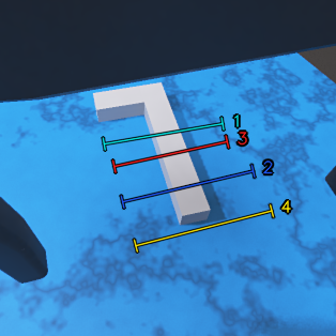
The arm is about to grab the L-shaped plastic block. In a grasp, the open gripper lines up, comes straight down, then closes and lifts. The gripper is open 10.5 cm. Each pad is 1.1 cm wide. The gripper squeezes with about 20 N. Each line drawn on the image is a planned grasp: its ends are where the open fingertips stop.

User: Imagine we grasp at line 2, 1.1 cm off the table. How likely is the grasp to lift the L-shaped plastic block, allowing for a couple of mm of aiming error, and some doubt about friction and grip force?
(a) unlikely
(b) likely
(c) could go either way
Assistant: b
